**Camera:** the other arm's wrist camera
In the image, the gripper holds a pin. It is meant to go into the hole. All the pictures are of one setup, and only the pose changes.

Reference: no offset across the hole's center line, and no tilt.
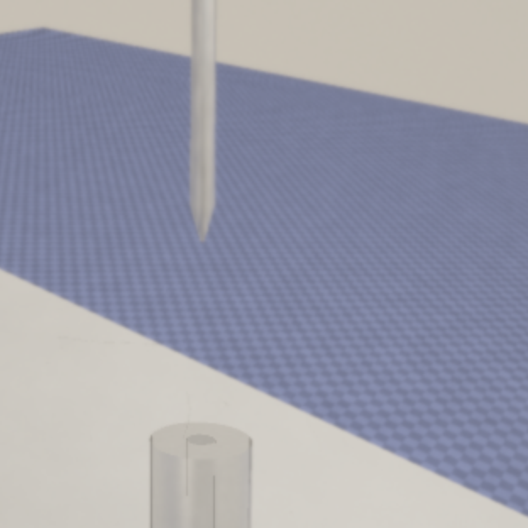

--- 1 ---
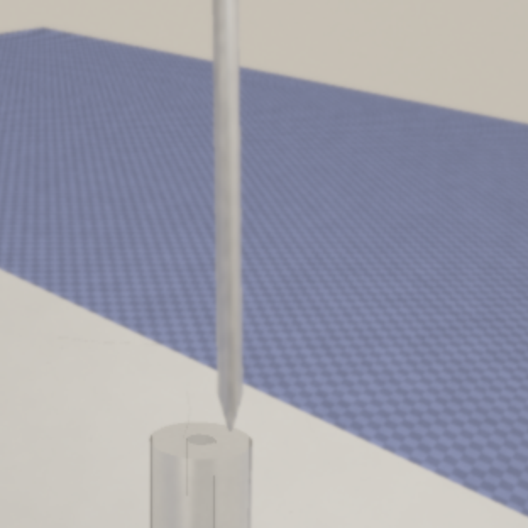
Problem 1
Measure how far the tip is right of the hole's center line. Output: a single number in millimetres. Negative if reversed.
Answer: 3.0
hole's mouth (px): (200,439)
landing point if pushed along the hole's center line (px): (230,452)

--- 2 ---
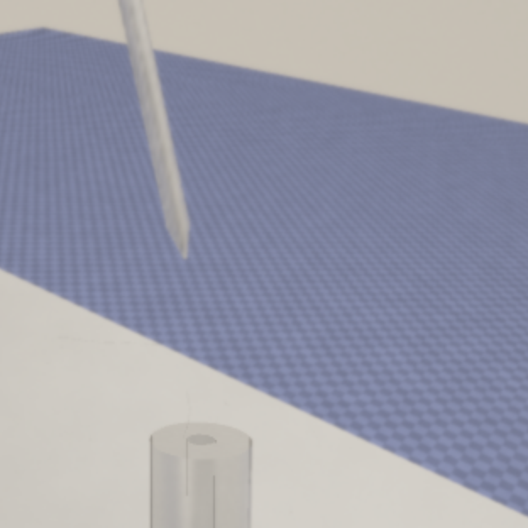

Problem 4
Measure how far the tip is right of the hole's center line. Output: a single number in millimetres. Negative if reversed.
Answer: -1.8
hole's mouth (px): (200,439)
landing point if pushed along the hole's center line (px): (184,424)

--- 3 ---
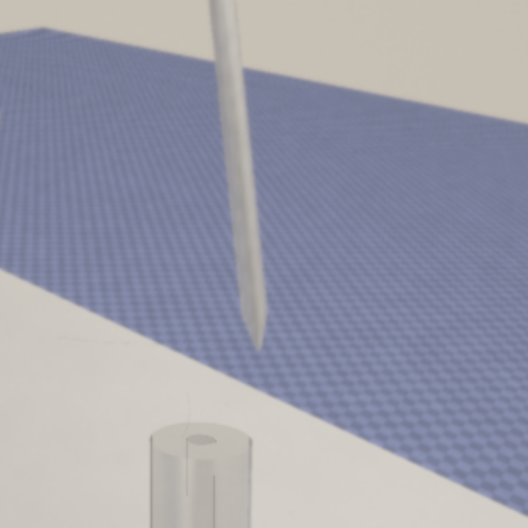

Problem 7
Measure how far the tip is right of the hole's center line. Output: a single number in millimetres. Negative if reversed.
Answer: 5.8
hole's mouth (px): (200,439)
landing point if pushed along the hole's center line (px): (257,455)

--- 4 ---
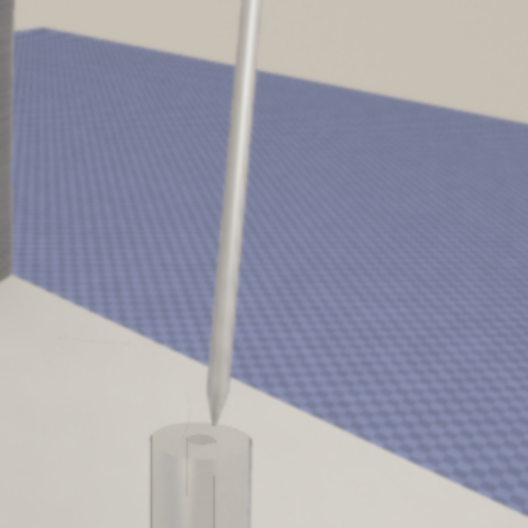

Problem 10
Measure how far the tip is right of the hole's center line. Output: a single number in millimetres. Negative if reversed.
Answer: 1.4
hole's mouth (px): (200,439)
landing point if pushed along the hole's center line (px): (214,433)

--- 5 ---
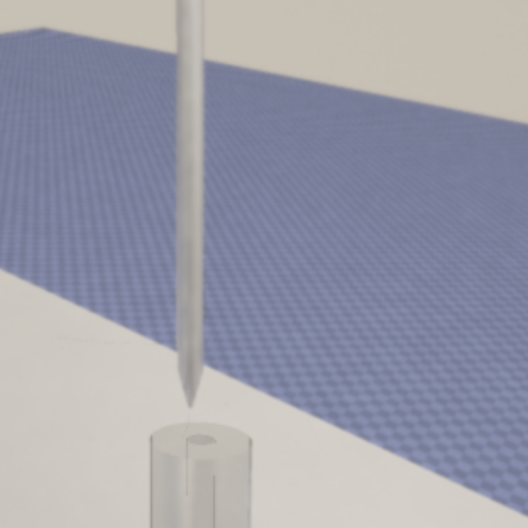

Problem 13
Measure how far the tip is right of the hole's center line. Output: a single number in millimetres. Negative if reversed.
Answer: -1.1
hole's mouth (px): (200,439)
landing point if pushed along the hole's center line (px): (190,466)

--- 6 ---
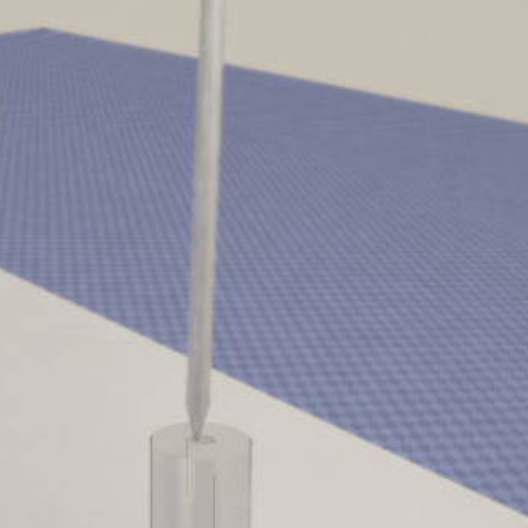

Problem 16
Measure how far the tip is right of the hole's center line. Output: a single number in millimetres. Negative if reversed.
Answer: -0.5
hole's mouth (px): (200,439)
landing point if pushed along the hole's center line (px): (196,442)

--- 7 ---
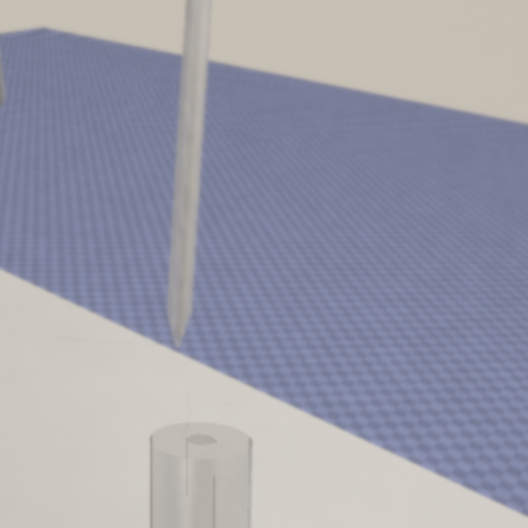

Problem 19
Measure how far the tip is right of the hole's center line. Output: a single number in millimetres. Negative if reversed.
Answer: -2.5
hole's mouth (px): (200,439)
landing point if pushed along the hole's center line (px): (176,442)
